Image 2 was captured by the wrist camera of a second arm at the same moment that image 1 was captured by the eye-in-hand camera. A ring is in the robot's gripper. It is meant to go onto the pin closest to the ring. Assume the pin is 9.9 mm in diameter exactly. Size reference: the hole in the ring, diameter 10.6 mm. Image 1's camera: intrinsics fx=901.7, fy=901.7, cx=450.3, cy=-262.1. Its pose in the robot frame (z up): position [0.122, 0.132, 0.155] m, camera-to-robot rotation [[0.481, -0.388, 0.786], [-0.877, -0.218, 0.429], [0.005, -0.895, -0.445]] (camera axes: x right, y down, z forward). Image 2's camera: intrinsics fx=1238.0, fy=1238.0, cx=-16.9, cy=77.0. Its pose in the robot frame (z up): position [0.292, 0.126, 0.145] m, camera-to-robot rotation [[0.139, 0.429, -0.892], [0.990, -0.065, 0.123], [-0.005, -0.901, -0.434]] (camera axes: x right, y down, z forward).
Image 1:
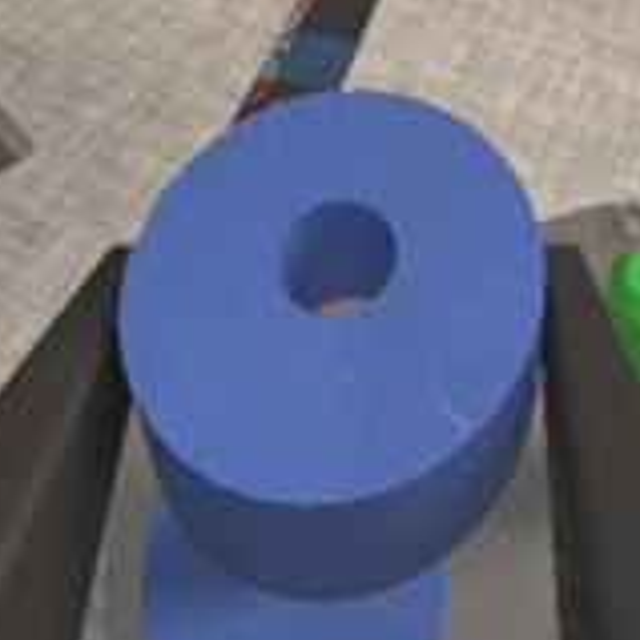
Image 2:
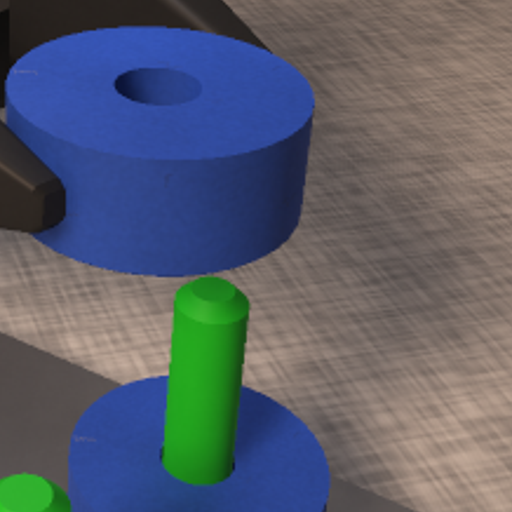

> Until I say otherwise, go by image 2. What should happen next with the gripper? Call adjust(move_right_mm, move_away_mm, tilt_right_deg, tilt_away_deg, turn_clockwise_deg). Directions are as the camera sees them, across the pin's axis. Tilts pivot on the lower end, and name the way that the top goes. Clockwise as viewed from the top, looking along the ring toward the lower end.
adjust(8.7, 3.4, 0, 0, 0)
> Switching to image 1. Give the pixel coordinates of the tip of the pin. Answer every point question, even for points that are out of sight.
[278, 399]
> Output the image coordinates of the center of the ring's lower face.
[346, 354]
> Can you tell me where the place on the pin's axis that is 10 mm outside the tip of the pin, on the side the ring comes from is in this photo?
[271, 343]
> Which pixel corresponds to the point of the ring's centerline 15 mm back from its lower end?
[337, 255]
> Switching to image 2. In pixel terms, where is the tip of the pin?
[213, 289]
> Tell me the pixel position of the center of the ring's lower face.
[151, 194]
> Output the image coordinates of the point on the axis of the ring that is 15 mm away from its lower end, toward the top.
[158, 86]
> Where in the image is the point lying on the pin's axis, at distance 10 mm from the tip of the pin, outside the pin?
[219, 224]
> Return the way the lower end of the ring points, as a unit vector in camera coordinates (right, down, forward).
[0.00, 0.90, 0.43]
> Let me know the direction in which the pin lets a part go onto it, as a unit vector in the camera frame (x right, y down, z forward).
[0.01, 0.90, 0.43]
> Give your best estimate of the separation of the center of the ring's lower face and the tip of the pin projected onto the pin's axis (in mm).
15.6 mm
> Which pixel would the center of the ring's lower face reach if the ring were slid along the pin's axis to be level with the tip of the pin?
[144, 297]
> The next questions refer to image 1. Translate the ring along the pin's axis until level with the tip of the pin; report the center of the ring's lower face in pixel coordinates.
[353, 443]
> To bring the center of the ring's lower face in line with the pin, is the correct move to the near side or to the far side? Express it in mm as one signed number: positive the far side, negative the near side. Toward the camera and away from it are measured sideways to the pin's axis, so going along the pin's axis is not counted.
6.1
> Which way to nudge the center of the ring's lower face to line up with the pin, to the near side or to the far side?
Far side
